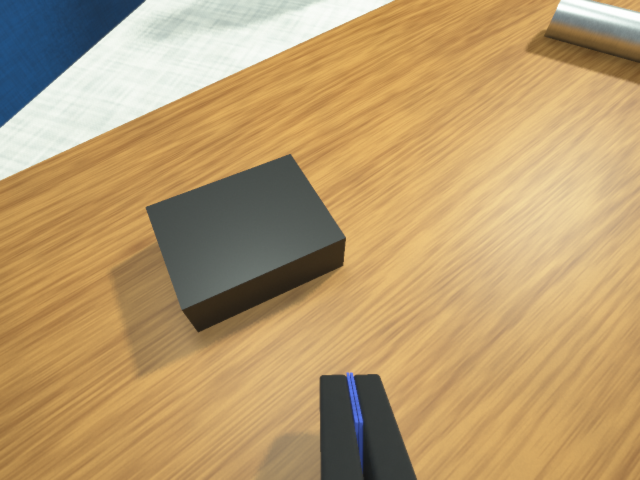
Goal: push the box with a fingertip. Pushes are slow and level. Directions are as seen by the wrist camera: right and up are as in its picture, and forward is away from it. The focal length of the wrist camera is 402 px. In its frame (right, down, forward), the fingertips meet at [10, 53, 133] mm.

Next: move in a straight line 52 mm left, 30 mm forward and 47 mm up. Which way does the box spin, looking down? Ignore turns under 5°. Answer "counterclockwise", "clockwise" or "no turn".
clockwise

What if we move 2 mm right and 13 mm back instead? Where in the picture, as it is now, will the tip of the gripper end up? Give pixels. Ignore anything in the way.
[360, 415]
